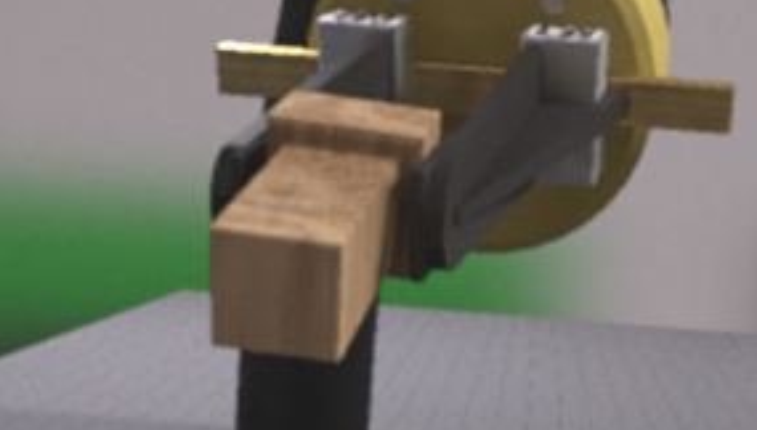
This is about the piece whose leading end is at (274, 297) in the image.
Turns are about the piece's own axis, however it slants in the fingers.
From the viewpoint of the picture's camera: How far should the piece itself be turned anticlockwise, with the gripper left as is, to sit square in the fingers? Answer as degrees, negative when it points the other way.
5
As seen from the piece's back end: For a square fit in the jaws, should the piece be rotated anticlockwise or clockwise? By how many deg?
Clockwise, 5°
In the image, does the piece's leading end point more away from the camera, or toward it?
Toward
